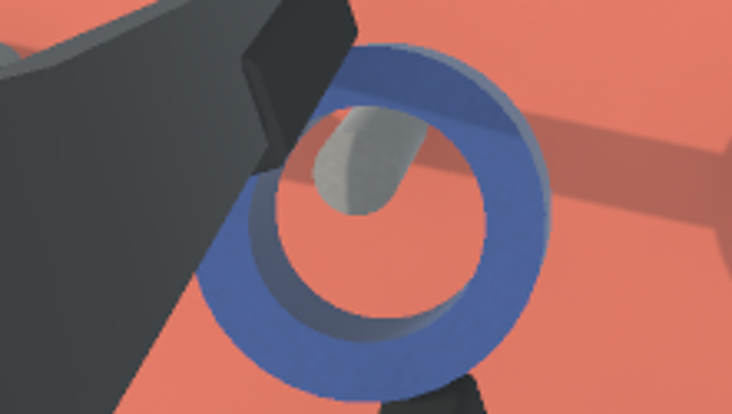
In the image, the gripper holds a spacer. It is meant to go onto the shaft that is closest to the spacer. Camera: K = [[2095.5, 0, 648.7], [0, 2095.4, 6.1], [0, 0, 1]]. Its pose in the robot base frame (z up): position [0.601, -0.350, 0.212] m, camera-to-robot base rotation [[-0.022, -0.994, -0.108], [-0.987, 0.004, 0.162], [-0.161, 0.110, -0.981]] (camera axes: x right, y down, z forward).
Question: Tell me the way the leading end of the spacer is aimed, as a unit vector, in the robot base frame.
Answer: [-0.10, 0.17, -0.98]
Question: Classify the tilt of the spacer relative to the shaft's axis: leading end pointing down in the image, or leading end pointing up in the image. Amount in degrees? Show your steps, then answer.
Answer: Leading end at (386, 208)
10 mm back along its center line: (369, 222)
If it were straight, that would be at (369, 239)
The difference has a component of 16.8 px up in the image
At about 13.24 px/mm, that's 16.8 / 13.24 = 1.3 mm
Its back end leans asin(1.3 / 10) = 7° that way, so its leading end points down in the image
Answer: 7° down
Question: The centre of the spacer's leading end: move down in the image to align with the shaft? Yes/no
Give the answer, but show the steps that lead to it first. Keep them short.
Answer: Leading end at (386, 208), shaft at (356, 173)
Gap along the axis ≈ 6.6 mm
Pushed straight on, it lands at (396, 190)
Its miss has a component of 16.9 px down in the image
Scale that way ≈ 12.01 px/mm
Offset = 16.9 / 12.01 = 1.4 mm
Answer: No
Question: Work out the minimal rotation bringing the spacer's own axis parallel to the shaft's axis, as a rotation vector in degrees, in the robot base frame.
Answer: [0, -7, -1]
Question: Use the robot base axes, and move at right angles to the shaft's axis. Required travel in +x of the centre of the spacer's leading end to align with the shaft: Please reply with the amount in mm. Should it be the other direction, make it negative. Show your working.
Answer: Move right ≈ -3.2 mm, along [-0.02, -0.99, -0.16]
Move down in the image ≈ -1.4 mm, along [-1.00, 0.02, -0.02]
x: -3.2 × -0.02 + -1.4 × -1.0 = 1.5 mm
Answer: +1.5
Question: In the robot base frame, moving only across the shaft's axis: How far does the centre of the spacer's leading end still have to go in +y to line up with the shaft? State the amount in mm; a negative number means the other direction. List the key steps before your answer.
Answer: Move right ≈ -3.2 mm, along [-0.02, -0.99, -0.16]
Move down in the image ≈ -1.4 mm, along [-1.00, 0.02, -0.02]
y: -3.2 × -0.99 + -1.4 × 0.02 = 3.1 mm
Answer: +3.1
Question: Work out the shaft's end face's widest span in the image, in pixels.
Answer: 86
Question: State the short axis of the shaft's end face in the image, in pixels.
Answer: 84
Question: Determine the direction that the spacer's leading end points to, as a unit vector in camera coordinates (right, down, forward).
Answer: [0.00, 0.00, 1.00]
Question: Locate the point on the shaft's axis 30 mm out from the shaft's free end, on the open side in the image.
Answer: (295, 266)
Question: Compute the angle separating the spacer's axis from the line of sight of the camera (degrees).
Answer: 9
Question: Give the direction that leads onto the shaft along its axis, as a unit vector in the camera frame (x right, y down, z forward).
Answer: [0.00, -0.13, 0.99]
